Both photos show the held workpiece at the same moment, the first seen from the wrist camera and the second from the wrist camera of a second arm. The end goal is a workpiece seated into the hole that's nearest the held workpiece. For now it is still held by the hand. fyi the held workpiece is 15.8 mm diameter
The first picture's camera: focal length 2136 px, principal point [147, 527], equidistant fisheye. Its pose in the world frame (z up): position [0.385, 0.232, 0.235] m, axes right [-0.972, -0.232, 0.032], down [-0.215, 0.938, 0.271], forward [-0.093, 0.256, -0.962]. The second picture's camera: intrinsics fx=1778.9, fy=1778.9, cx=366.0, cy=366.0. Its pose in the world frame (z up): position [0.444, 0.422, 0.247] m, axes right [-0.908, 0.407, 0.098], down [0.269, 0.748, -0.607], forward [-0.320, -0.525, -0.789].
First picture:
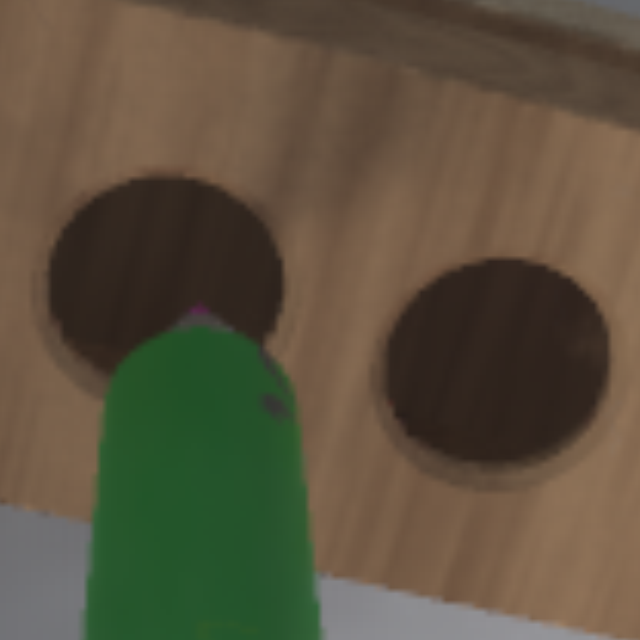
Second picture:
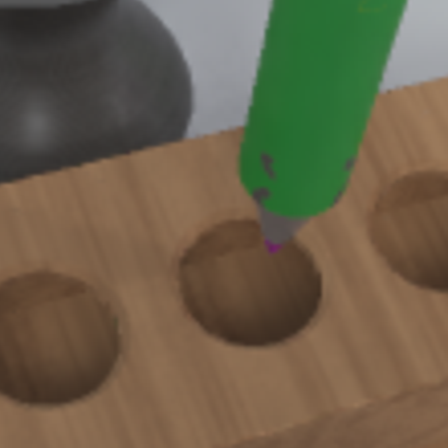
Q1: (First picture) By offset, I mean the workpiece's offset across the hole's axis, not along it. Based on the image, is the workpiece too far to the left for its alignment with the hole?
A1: No

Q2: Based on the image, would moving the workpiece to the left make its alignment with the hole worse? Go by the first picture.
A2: No

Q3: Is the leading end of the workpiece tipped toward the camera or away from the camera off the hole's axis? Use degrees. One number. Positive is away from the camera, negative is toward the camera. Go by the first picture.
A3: 0

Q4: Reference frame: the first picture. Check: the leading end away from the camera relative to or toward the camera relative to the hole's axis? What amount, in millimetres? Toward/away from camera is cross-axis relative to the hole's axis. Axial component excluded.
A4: 0 mm
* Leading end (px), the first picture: [199, 313]
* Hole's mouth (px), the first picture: [165, 294]
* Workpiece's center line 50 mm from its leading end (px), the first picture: [201, 582]
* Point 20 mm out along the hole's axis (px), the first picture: [163, 379]
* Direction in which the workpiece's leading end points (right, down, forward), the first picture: [0.02, -0.46, 0.89]
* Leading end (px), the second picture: [272, 249]
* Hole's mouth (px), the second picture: [251, 276]
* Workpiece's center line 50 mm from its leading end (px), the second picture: [324, 53]
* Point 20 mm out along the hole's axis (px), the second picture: [268, 209]
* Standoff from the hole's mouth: 5 mm
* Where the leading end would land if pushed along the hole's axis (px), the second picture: [267, 266]
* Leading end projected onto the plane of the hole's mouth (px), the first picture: [199, 291]

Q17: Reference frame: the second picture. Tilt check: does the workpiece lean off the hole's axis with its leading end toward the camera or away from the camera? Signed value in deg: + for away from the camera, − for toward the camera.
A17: 0

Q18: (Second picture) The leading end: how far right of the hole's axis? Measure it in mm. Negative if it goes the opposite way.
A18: +2

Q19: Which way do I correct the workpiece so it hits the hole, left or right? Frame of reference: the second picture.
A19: left
